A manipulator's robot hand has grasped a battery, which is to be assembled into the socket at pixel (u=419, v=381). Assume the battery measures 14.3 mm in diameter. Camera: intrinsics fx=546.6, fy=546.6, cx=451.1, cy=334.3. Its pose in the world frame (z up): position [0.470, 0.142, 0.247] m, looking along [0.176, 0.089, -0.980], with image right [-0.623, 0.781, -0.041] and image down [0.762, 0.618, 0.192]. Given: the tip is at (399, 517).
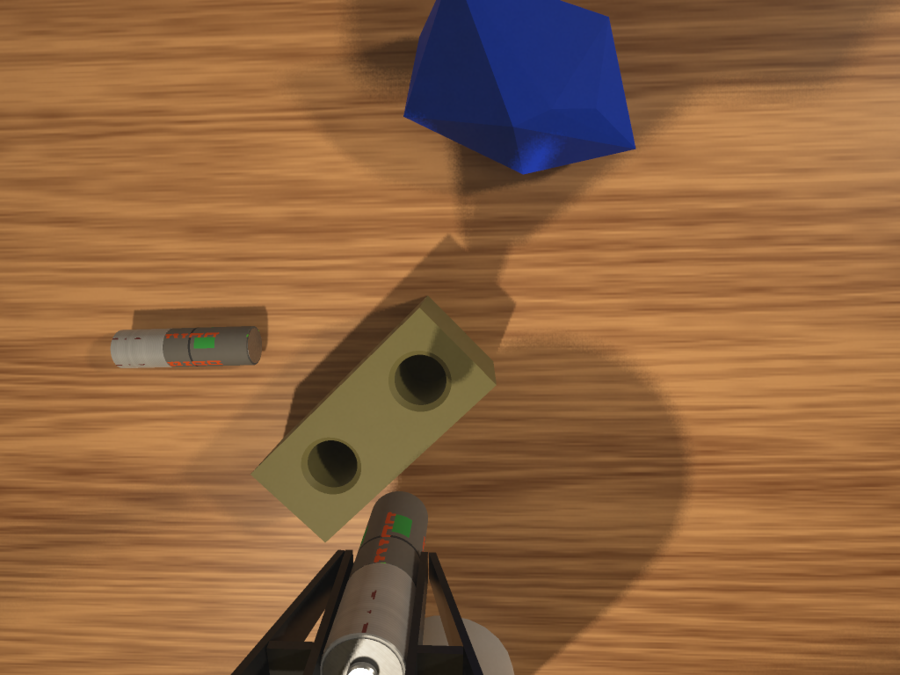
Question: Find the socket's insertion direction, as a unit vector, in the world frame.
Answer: [0.00, 0.00, -1.00]

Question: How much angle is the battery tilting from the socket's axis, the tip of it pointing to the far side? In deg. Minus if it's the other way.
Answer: 1

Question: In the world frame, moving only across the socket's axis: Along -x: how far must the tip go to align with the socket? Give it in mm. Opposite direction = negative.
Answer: 18.7

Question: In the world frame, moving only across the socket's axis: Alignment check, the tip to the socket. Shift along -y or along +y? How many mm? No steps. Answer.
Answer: 13.5 mm -y

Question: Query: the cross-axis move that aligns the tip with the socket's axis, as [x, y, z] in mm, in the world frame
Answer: [-18.7, -13.5, 0.0]

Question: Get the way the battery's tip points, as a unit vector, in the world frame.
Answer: [0.02, 0.00, -1.00]

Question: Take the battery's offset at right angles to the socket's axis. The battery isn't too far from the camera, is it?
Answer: Yes, it is.

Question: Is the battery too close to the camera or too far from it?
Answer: Too far

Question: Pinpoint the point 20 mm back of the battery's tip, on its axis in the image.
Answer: (388, 564)

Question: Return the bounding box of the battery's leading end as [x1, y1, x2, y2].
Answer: [371, 490, 428, 542]

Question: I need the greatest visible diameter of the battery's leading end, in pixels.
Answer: 57

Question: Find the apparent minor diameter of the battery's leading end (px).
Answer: 52

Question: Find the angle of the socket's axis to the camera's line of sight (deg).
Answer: 17

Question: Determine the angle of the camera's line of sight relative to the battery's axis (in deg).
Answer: 29

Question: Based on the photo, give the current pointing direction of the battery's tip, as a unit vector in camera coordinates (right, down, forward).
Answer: [0.03, -0.18, 0.98]

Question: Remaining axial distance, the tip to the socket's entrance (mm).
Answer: 42.6 mm

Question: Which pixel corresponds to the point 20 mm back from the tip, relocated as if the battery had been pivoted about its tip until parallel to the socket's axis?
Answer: (387, 565)

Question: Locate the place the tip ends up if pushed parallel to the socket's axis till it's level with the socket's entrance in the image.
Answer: (417, 449)
